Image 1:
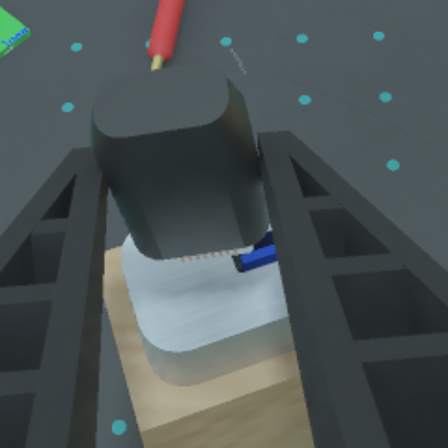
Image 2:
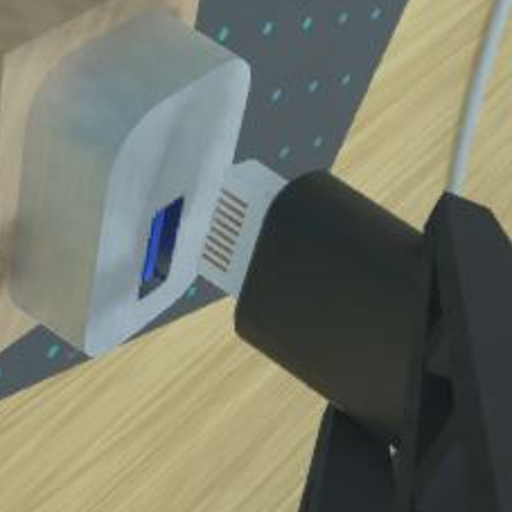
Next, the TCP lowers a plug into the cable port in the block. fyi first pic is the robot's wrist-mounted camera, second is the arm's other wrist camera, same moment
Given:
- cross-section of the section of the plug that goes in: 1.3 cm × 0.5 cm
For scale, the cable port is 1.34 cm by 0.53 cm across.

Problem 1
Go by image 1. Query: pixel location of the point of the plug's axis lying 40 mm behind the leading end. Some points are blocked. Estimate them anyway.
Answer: (163, 109)
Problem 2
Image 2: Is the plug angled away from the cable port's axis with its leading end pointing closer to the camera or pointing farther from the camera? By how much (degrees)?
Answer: farther, 9°
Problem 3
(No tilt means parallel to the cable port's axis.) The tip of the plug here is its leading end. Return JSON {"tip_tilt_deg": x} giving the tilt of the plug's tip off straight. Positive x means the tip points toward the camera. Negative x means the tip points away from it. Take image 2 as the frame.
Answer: {"tip_tilt_deg": -9}
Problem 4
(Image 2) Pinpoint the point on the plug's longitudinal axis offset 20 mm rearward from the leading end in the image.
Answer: (371, 315)
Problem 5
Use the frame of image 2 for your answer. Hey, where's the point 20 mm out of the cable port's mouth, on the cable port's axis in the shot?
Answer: (307, 346)
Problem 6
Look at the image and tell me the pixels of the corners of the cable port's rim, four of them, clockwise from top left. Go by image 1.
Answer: (227, 245), (308, 218), (320, 246), (238, 274)
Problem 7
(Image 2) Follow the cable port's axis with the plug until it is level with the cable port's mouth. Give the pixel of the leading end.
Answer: (172, 181)
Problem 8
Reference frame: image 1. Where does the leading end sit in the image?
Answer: (208, 242)
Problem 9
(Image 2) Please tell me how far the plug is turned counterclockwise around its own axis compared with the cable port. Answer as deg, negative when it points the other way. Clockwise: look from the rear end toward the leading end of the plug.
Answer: -13
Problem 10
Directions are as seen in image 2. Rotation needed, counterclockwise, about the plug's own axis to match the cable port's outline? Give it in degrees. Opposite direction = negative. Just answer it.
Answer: 13
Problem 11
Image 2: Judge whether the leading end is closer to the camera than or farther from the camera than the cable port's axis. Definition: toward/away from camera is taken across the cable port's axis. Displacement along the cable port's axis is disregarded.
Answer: closer
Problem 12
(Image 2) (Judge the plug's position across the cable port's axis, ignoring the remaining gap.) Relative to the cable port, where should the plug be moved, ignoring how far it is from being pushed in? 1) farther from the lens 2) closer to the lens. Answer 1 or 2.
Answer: 1
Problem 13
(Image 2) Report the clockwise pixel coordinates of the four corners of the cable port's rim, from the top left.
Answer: (153, 215), (184, 193), (166, 280), (136, 302)
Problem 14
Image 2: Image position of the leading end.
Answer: (224, 215)
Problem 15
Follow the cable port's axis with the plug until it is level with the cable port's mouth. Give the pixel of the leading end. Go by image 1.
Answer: (212, 267)
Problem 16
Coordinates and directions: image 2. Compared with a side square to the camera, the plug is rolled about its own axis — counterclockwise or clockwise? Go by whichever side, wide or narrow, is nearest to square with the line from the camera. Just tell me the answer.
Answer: counterclockwise
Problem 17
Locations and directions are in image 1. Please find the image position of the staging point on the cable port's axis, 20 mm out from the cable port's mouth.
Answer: (266, 168)
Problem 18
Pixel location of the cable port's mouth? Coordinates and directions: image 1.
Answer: (273, 245)
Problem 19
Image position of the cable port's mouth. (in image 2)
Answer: (160, 248)
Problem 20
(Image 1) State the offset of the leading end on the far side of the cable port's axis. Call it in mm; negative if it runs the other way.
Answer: -2
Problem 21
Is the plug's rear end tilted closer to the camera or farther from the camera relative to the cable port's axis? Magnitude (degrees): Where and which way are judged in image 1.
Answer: closer, 8°
